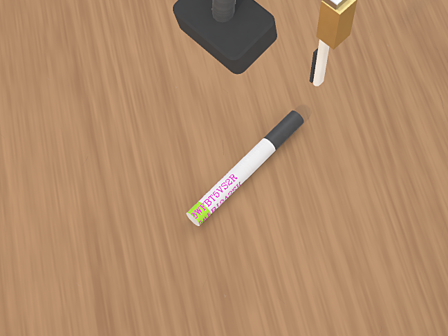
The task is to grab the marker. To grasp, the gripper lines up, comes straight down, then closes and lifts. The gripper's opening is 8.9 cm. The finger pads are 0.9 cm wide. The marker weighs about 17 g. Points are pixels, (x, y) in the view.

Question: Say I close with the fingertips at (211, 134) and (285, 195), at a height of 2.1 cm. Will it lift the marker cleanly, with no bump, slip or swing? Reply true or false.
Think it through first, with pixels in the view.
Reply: Way in: clear.
Between the pads: nothing. They close 0.5 cm short of it.
Answer: false
